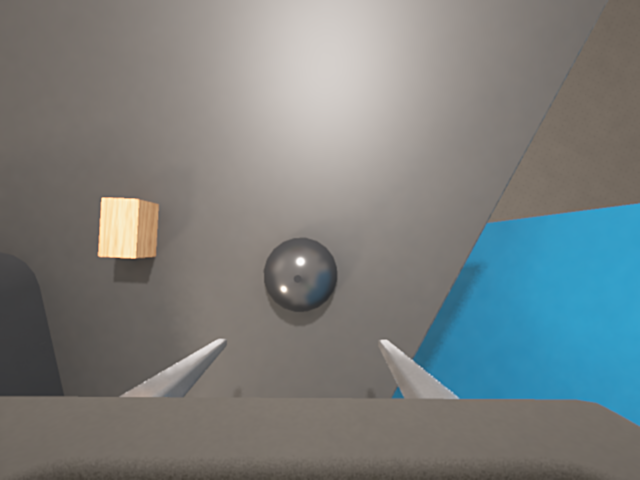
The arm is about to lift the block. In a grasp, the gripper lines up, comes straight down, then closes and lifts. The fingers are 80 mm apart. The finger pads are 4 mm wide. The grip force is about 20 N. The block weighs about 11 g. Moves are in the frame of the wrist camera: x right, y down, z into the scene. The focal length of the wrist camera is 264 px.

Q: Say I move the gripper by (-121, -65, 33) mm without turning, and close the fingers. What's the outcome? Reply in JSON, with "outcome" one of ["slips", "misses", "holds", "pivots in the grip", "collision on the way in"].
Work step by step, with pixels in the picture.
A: Open fingertips: (59, 223) and (181, 223)
Their height above the table: 16 mm
Way in: clear.
The fingers overlap it by 4 mm from their tips.
Width at the pads: 23 mm
Once gripped, the pads press on it head-on.
Weight: about 11 g
Center of mass: (130, 228), 3 mm horizontally from the middle of where it's gripped
The pads can hold that.
Answer: {"outcome": "holds"}
